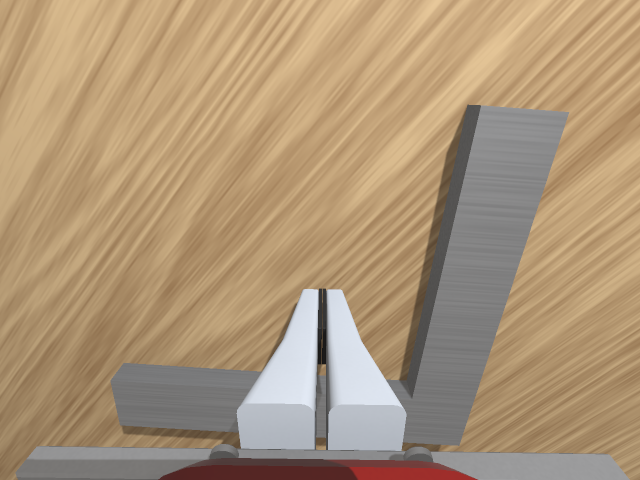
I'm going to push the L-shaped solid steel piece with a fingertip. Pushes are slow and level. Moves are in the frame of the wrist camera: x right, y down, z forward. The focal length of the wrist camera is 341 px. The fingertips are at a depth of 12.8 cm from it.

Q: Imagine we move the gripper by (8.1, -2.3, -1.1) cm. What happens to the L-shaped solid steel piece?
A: It slides, and turns clockwise by about 15° (seen from above).
